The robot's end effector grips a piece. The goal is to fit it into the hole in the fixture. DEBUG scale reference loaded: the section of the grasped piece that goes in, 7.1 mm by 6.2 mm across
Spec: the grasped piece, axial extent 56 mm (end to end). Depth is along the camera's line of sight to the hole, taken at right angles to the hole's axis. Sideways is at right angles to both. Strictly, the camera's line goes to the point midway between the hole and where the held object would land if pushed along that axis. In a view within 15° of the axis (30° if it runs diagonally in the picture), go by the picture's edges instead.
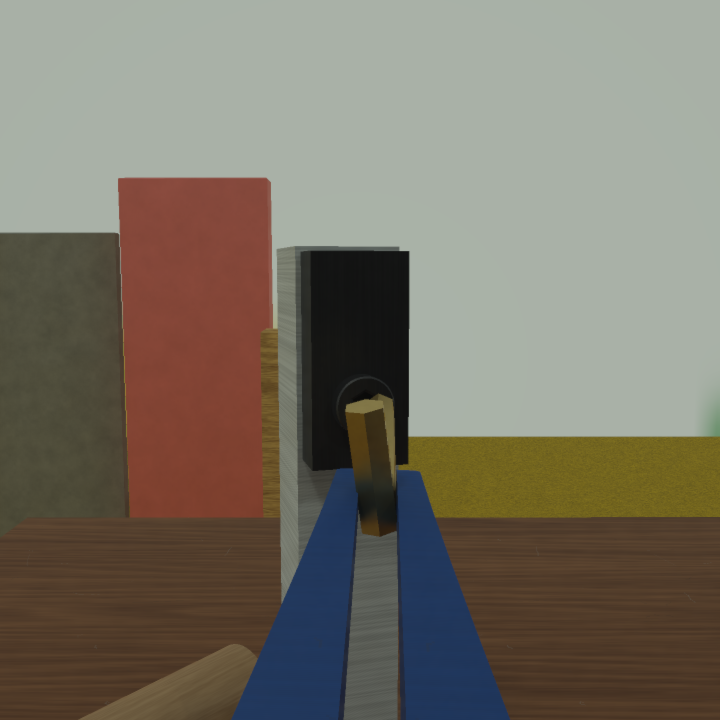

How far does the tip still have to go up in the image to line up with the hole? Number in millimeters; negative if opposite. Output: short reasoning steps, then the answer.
Tip at (380, 407), hole at (366, 406)
Gap along the axis ≈ 12.0 mm
Pushed straight in, it lands at (366, 399)
Its miss has a component of 6.7 px up in the image
Scale that way ≈ 4.01 px/mm
Offset = 6.7 / 4.01 = 1.7 mm
Final answer: -1.7
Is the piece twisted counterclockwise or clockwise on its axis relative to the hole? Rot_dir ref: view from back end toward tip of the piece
Counterclockwise
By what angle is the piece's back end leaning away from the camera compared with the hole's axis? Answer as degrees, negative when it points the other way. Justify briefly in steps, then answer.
Tip at (380, 407)
50 mm back along its center line: (377, 501)
If it were straight, that would be at (463, 455)
The difference has a component of 43.8 px toward the camera
At about 5.3 px/mm, that's 43.8 / 5.3 = 8.3 mm
Its back end leans asin(8.3 / 50) = 10° that way, so its tip points away from the camera
Final answer: -10
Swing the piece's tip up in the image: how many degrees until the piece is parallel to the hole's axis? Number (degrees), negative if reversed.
-17
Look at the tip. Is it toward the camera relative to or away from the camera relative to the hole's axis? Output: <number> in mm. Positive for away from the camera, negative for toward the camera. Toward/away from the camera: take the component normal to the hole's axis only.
-1.0
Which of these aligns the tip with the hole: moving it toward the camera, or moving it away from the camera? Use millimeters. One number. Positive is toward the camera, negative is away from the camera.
-1.0
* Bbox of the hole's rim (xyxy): [353, 392, 378, 420]
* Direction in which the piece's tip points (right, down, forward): [0.03, -0.27, 0.96]
